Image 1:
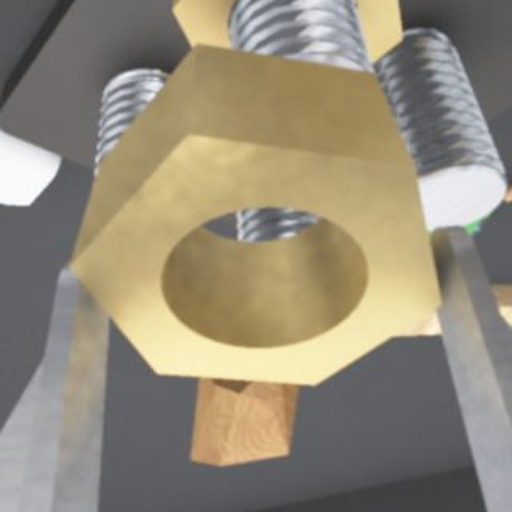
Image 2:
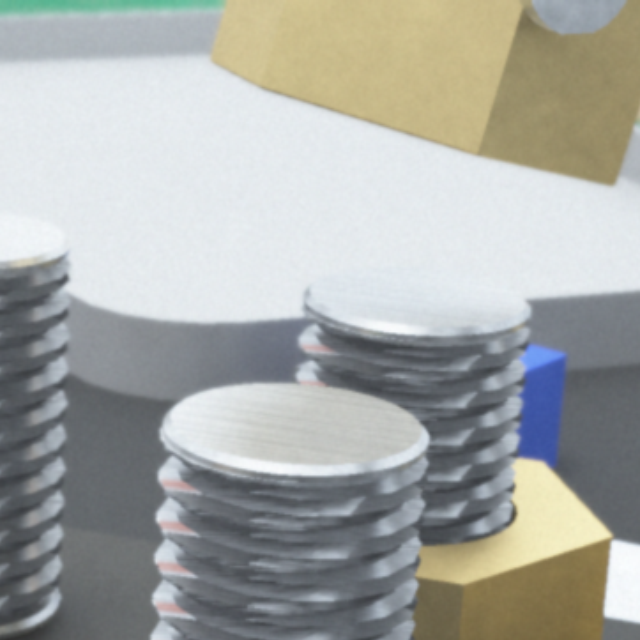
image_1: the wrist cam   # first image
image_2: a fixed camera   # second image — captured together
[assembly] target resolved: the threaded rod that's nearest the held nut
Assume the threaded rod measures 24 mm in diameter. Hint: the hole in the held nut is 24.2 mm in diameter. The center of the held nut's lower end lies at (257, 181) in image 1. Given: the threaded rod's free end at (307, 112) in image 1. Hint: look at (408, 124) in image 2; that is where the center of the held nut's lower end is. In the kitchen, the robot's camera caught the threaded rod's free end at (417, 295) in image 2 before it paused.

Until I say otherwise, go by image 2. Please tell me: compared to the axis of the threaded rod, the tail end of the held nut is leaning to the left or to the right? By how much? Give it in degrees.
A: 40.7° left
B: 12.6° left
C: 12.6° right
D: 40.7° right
C
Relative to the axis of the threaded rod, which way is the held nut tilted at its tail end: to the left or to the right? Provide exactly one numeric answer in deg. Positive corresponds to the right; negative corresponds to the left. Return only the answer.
12.6
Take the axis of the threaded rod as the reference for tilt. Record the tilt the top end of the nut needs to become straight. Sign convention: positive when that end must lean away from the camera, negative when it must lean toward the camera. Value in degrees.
-9.3°
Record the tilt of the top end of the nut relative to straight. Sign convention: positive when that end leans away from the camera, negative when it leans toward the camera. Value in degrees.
9.3°
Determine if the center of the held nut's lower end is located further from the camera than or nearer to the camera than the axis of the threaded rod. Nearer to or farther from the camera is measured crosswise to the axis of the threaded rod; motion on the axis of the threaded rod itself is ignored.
Further
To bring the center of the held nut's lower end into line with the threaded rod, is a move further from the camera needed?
No
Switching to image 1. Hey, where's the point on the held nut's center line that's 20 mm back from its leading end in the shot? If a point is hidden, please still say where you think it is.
(265, 284)
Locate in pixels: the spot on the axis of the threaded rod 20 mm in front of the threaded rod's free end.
(325, 213)
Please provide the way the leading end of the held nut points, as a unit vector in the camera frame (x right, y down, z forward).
[-0.04, -0.66, 0.75]
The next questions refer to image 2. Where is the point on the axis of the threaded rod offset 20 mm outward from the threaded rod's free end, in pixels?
(432, 100)
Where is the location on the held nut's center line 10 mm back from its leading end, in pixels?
(437, 29)
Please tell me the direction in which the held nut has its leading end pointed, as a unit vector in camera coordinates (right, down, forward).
[-0.28, 0.94, 0.19]
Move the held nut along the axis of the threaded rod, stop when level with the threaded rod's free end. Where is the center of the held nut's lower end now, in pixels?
(397, 269)
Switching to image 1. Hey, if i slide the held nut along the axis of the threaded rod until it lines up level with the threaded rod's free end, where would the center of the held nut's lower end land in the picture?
(250, 104)
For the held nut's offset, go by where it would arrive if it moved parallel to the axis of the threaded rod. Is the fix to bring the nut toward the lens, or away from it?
Away from the lens, 3.8 mm.
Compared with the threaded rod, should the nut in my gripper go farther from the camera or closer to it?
It should go farther from the camera.
